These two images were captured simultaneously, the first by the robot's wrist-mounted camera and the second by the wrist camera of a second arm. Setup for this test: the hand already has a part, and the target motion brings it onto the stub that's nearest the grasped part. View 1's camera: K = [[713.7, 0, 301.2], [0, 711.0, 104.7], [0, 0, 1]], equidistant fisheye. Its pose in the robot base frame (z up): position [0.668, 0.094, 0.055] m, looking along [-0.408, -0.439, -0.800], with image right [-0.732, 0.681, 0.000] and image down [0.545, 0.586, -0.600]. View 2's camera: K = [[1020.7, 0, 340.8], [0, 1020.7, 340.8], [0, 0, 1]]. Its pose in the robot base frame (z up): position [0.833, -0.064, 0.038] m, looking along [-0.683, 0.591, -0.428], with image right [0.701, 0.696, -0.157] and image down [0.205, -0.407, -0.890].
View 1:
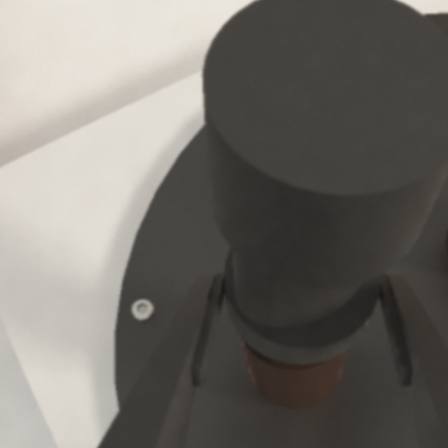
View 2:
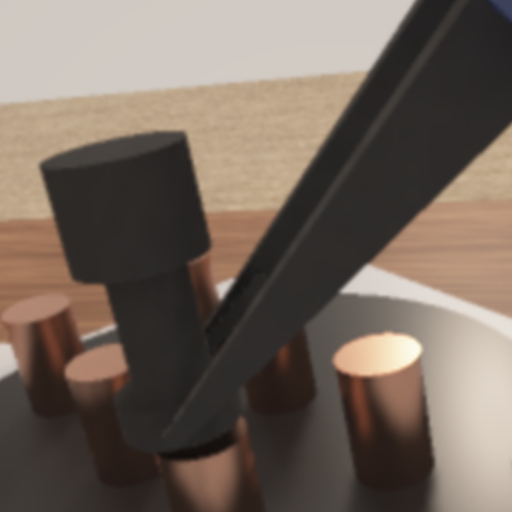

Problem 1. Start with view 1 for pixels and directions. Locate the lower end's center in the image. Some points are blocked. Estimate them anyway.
(299, 294)
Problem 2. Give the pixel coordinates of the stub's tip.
(294, 316)
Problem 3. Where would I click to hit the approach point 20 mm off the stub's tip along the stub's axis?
(293, 280)
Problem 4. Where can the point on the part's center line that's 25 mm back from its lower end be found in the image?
(309, 242)
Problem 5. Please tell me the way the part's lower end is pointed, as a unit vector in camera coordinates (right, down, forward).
[-0.07, 0.61, 0.79]
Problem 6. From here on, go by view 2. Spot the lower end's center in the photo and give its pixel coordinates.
(184, 423)
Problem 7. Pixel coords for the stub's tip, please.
(200, 435)
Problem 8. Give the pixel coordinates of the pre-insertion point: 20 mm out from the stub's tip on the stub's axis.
(182, 366)
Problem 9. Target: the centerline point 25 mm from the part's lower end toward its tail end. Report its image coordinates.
(160, 332)
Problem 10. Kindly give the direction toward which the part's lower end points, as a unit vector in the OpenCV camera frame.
[0.17, 0.92, 0.36]
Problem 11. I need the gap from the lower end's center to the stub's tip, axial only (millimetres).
4 mm
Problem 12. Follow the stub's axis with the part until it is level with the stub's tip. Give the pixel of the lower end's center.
(187, 435)
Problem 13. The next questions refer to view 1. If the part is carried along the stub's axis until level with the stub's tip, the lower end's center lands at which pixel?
(299, 301)
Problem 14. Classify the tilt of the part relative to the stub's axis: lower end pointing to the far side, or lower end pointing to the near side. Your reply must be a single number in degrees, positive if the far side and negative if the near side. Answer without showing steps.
-1
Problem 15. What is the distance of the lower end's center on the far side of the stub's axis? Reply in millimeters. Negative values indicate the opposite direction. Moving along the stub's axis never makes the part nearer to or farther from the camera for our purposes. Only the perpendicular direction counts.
3
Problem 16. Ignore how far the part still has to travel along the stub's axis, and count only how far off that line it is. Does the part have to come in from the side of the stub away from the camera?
Yes
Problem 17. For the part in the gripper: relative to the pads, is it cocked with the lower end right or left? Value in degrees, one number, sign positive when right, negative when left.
-4
